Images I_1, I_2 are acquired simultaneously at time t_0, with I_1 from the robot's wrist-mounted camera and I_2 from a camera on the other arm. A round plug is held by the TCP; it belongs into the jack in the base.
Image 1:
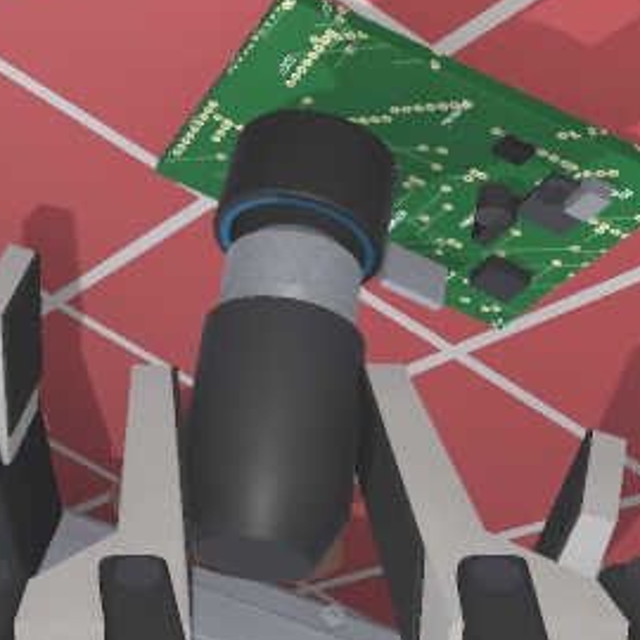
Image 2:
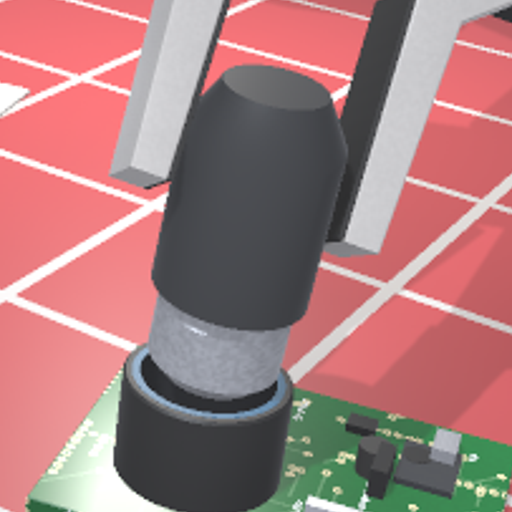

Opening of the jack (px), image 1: [296, 245]
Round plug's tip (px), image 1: [295, 250]
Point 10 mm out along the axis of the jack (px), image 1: [282, 304]
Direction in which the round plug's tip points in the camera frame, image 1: [0.21, -0.75, 0.63]
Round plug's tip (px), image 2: [209, 372]
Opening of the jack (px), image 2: [208, 376]
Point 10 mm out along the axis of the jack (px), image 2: [217, 313]
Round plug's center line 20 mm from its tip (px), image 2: [238, 249]
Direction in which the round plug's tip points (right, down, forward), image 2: [-0.15, 0.89, 0.42]
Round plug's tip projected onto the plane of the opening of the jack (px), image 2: [208, 376]
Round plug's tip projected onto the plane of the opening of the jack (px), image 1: [296, 246]
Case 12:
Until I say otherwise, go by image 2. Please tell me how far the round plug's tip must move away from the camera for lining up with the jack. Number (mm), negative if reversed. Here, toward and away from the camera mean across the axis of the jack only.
0
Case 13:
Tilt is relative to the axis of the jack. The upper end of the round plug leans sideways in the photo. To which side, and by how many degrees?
Right, 5°
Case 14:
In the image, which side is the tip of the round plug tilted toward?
Left
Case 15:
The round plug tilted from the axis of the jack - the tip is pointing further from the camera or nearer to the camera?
Further
